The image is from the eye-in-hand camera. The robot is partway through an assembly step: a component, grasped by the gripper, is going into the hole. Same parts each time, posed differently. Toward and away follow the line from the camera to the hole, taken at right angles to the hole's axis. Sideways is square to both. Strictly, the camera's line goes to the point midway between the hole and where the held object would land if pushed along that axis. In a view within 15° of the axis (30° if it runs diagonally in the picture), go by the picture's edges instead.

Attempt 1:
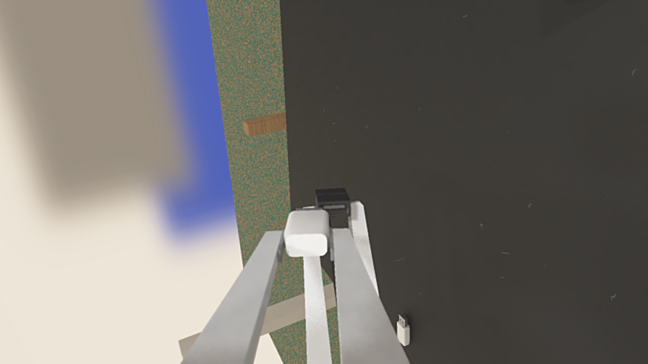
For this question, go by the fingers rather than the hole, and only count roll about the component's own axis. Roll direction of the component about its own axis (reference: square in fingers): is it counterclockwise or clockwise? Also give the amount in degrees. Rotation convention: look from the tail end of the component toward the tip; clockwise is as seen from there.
0 degrees

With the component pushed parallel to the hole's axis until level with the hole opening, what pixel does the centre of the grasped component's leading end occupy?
[309, 212]

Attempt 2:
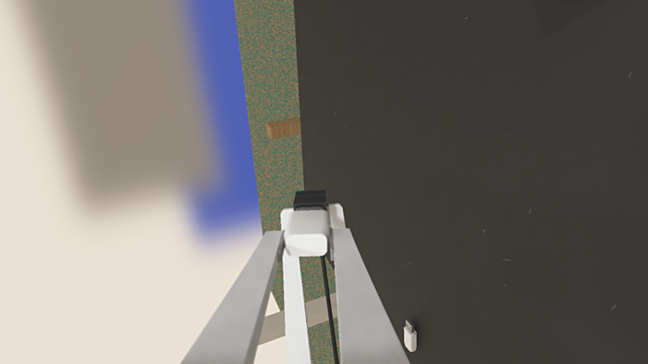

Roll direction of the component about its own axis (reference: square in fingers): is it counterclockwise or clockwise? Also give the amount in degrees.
0 degrees

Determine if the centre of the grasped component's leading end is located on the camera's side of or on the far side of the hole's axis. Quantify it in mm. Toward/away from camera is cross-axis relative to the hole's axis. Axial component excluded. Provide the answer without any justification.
0.0 mm

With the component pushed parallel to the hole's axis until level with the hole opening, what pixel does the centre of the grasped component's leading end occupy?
[309, 210]

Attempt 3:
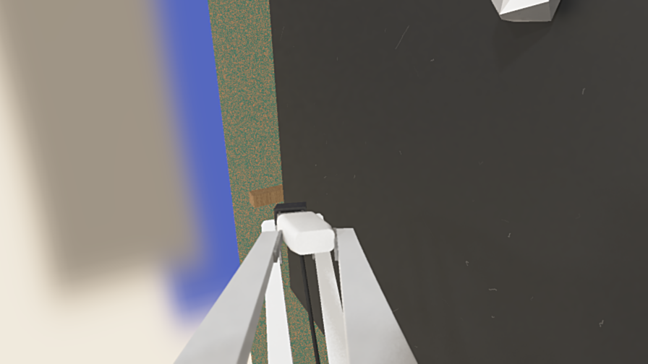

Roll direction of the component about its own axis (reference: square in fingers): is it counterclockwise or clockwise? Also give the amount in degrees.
Clockwise, 1 degree

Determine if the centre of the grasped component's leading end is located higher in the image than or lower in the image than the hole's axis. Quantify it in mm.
0.0 mm

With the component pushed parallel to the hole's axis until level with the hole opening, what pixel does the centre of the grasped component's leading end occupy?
[290, 215]

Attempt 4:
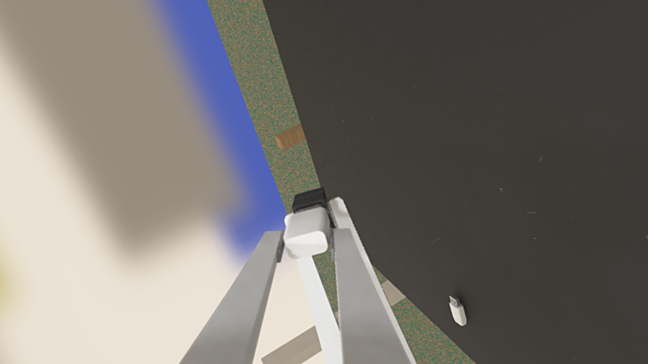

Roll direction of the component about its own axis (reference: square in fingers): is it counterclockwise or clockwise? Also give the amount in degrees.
Counterclockwise, 13 degrees

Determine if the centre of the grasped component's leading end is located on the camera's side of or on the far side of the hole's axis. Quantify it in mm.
0.0 mm

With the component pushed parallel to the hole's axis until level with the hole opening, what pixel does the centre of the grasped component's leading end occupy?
[309, 210]

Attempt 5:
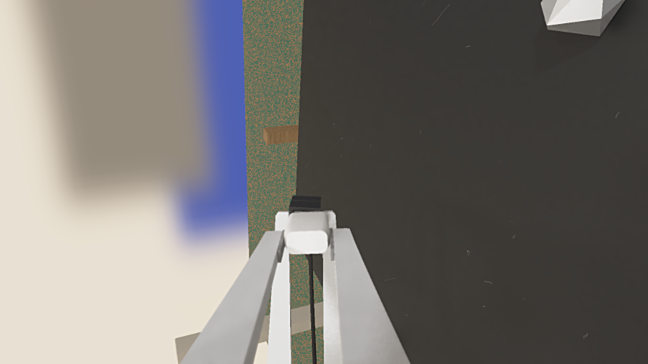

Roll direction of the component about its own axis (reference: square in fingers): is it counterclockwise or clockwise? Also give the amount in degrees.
0 degrees

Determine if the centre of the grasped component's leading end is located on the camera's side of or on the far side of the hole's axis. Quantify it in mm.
Camera's side, 2.6 mm

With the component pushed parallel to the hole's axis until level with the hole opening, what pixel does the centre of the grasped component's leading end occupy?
[309, 210]

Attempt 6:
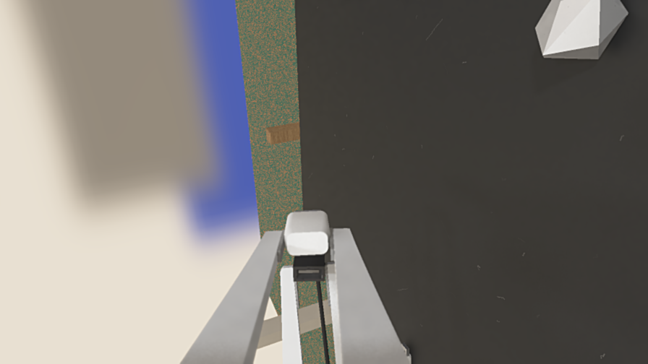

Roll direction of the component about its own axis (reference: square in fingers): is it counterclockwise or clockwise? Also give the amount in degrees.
0 degrees

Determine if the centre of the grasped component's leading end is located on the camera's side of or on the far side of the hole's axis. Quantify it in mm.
Camera's side, 29.7 mm

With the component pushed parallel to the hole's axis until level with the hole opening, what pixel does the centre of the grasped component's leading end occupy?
[308, 213]

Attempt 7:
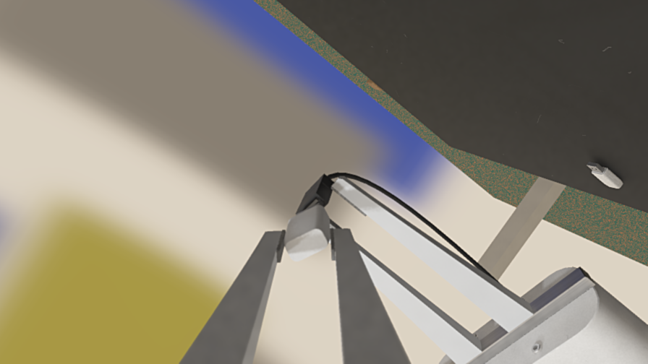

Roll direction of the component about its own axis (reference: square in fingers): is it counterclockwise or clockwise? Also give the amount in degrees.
Counterclockwise, 25 degrees

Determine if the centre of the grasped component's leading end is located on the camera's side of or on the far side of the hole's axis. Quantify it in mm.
0.0 mm

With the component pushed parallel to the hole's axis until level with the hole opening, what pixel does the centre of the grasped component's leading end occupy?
[311, 208]

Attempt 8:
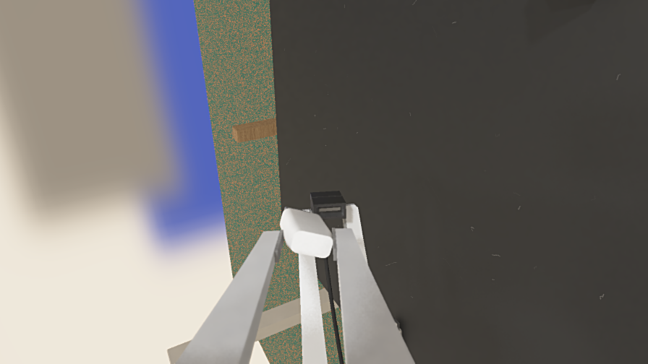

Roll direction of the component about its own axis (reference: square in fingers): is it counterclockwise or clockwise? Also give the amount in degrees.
Clockwise, 18 degrees

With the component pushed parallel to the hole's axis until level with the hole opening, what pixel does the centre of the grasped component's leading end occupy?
[296, 212]
